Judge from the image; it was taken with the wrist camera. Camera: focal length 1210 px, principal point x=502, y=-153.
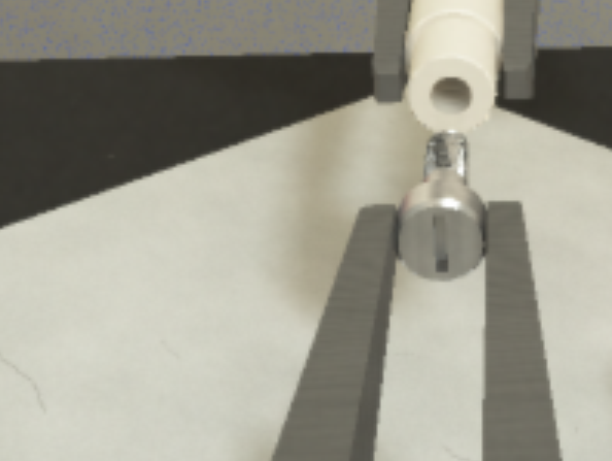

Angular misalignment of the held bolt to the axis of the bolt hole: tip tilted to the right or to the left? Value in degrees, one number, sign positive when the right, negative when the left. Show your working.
Tip at x=447, y=147
20 mm back along its center line: x=441, y=229
If it were straight, that would be at x=441, y=229
The difference has a component of 0.1 px to the right
At about 8.19 px/mm, that's 0.1 / 8.19 = 0.0 mm
Its tail end leans asin(0.0 / 20) = 0° that way
Answer: 0
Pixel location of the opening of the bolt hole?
x=451, y=96
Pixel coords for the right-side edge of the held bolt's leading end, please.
x=468, y=148
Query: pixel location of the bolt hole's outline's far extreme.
x=449, y=115
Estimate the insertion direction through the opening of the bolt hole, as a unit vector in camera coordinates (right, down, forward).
[-0.01, -0.26, 0.97]
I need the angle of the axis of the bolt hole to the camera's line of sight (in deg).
27
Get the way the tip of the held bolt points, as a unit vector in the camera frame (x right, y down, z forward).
[-0.01, -0.26, 0.97]
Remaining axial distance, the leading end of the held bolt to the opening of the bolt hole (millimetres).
15.6 mm
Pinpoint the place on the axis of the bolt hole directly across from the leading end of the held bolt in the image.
x=447, y=148
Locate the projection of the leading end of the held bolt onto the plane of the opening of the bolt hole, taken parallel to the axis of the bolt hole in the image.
x=451, y=95
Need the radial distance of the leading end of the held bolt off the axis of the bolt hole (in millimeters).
0.1
